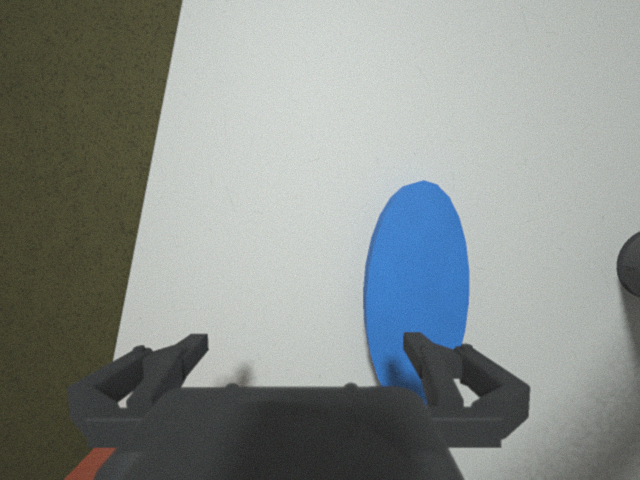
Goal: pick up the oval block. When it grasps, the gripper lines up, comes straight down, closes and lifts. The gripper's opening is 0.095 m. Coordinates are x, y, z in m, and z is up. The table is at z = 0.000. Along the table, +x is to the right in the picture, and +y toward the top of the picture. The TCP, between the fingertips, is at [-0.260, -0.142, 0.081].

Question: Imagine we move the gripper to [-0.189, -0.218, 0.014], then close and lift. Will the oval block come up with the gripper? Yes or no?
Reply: No

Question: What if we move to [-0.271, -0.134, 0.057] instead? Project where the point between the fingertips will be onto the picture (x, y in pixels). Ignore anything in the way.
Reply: [288, 308]
